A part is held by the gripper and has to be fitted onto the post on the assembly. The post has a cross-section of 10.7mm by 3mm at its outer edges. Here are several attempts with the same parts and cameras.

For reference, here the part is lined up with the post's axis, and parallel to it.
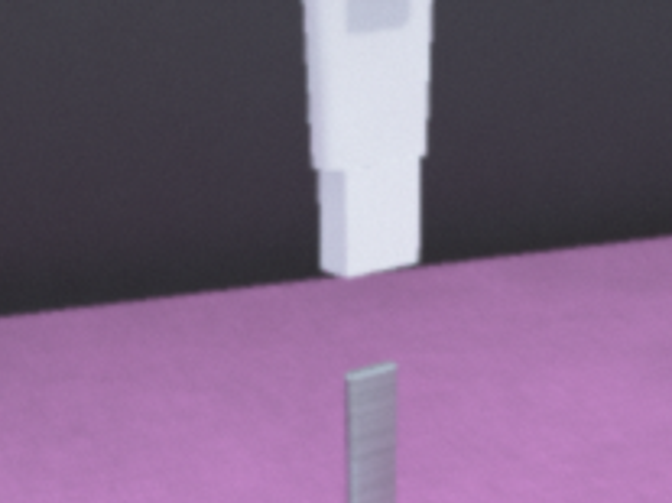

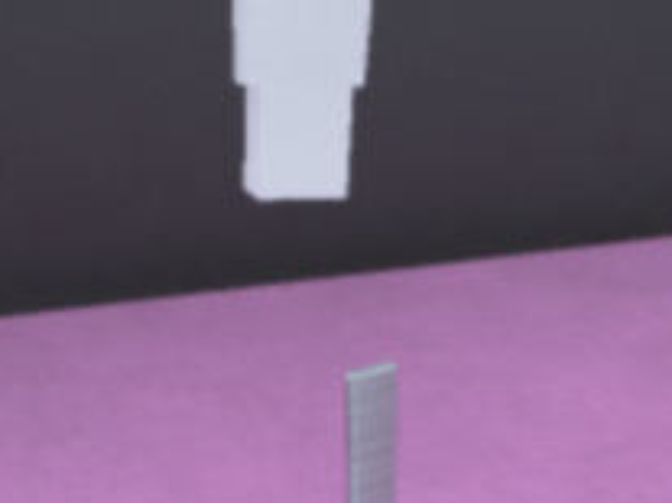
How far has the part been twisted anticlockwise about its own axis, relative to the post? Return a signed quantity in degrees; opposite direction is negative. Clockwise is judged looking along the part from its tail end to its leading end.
-18

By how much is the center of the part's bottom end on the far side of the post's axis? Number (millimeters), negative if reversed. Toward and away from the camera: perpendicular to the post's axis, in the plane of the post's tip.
1.3

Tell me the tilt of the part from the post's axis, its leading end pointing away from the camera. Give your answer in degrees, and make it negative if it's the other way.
0

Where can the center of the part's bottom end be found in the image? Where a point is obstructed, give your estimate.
(295, 193)

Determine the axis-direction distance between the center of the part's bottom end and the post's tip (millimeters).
28.1

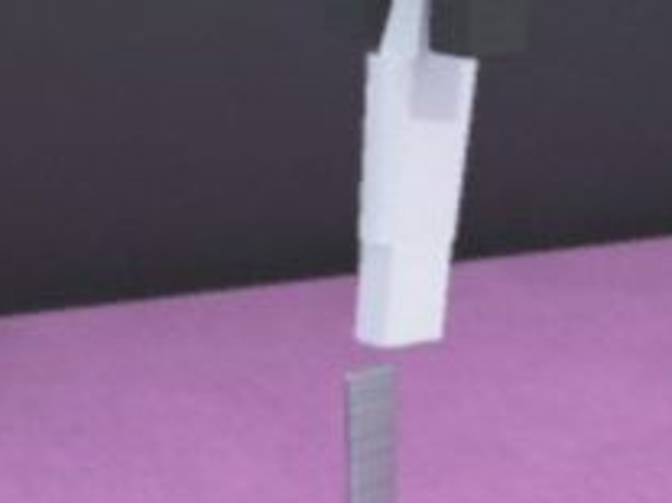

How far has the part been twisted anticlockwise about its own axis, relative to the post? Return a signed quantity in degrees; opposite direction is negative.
10

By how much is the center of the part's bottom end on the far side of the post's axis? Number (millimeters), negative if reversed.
3.9

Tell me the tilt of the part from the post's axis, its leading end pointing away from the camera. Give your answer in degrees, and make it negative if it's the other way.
-6

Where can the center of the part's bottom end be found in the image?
(398, 339)

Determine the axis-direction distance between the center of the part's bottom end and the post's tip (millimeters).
3.5

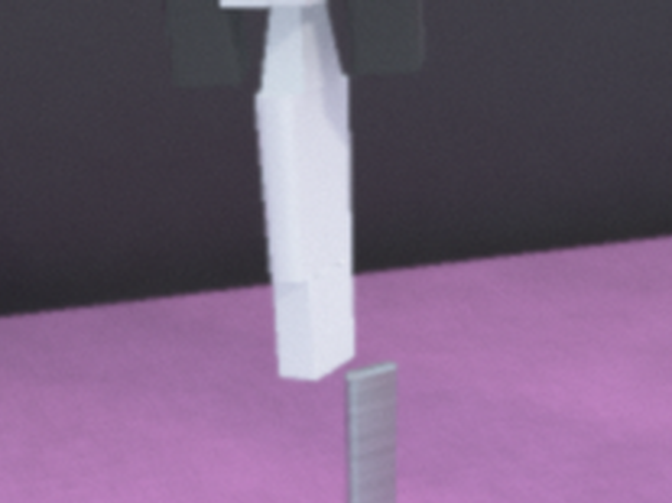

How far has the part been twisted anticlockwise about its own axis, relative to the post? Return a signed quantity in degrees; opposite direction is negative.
27

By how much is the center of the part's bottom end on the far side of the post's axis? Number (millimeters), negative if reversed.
-0.4

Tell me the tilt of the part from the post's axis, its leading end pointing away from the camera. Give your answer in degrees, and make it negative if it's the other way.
-2

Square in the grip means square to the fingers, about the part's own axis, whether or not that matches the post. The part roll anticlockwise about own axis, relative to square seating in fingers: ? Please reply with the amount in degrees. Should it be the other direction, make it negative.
-20

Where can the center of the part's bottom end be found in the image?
(317, 366)

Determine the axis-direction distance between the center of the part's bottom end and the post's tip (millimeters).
0.4

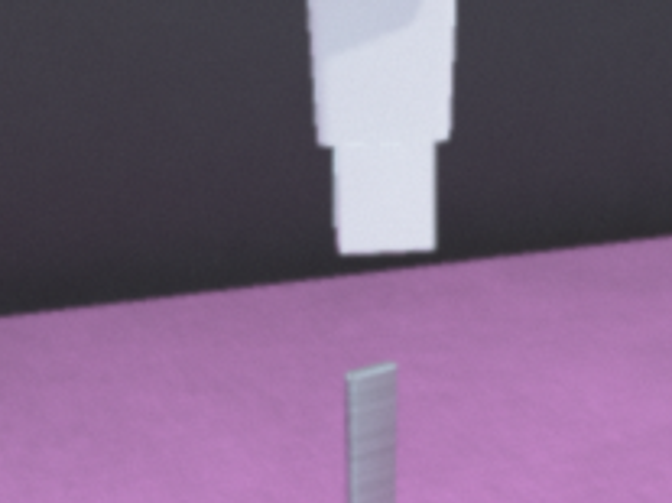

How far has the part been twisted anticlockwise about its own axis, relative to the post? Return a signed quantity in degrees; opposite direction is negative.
-33

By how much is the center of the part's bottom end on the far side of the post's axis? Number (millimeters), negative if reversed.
-2.2

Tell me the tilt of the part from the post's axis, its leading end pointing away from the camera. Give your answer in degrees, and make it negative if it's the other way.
4

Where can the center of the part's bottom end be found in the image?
(384, 244)

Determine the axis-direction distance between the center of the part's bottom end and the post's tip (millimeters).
20.8

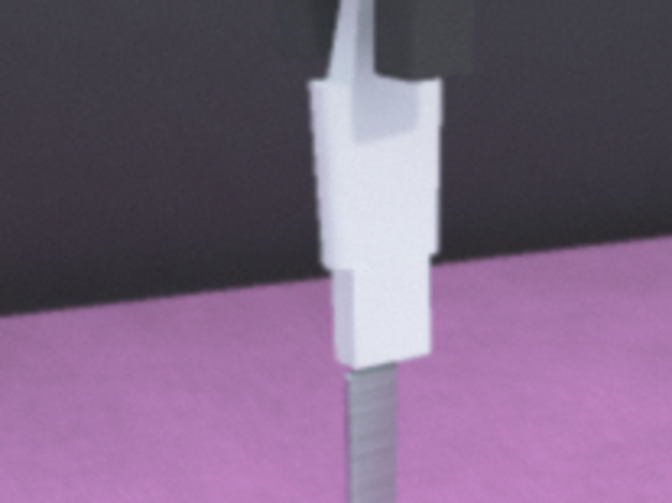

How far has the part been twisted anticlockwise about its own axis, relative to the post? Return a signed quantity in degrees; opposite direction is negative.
-7

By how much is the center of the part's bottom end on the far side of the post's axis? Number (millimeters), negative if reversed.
1.6

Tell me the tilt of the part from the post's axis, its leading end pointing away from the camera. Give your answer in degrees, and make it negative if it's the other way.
-2

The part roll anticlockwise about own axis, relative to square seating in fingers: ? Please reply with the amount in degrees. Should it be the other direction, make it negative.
-7

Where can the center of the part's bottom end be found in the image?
(382, 357)

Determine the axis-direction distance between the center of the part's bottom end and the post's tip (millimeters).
1.2

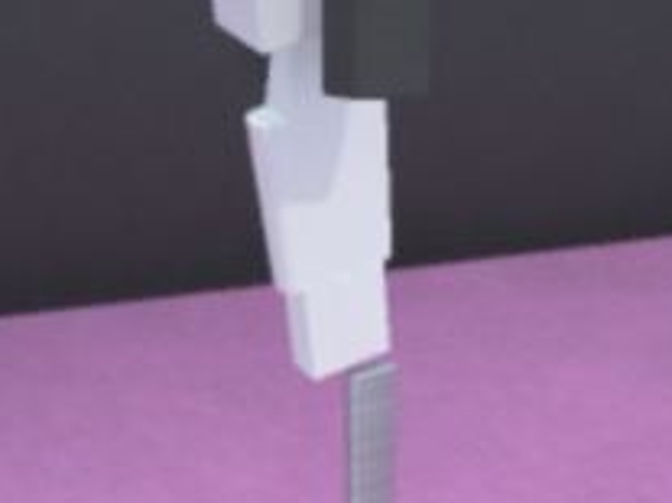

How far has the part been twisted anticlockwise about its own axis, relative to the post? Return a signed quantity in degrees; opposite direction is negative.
-7

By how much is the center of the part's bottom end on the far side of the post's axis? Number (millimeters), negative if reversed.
-0.3

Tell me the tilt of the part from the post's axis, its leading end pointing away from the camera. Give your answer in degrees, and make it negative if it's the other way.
15

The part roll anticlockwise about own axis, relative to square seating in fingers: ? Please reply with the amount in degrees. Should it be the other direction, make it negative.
-2

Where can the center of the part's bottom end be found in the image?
(341, 356)

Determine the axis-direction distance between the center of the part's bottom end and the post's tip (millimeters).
2.1

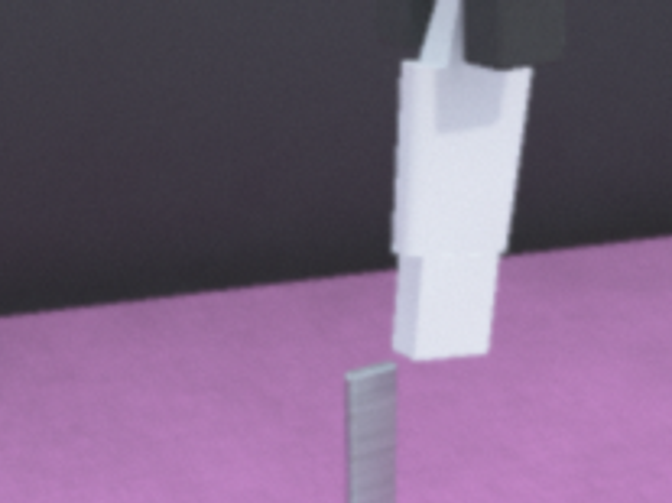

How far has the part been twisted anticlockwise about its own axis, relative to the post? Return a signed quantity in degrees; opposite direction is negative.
-6

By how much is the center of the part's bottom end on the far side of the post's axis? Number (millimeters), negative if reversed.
-2.5

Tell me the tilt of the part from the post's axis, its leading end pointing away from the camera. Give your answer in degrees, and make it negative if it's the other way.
-4

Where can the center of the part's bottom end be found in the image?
(439, 352)

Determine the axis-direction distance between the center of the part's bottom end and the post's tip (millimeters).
3.4
